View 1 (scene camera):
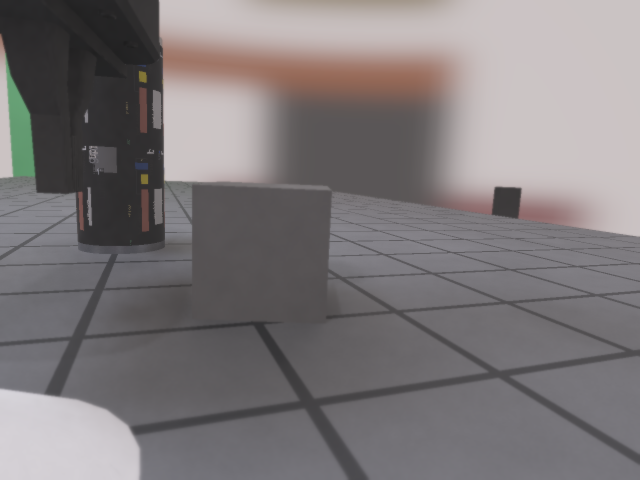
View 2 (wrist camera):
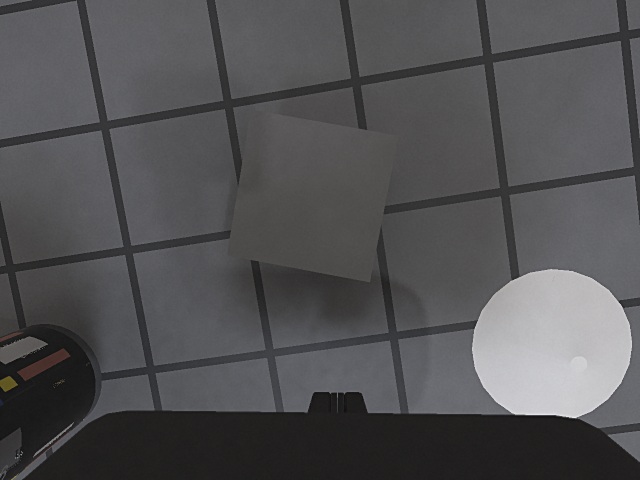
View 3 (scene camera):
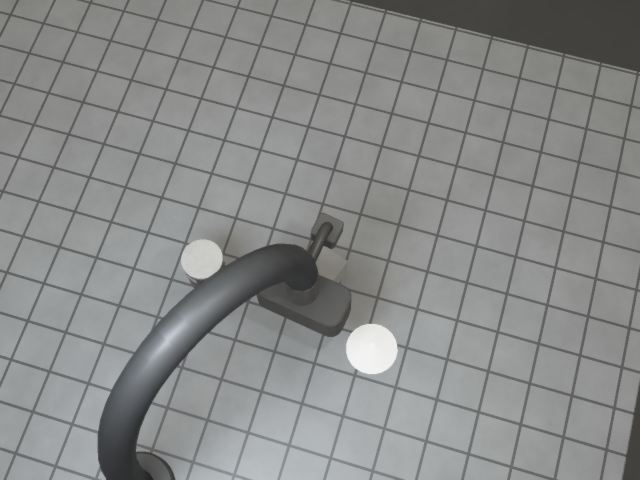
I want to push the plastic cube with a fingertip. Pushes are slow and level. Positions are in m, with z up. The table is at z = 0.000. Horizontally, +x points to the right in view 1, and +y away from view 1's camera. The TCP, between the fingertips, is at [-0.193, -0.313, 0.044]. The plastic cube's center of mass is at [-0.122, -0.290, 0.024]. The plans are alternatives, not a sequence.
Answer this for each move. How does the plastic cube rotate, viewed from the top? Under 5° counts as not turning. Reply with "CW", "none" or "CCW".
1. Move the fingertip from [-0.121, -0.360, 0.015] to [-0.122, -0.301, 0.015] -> none
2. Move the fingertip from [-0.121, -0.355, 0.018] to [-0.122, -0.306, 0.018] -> none
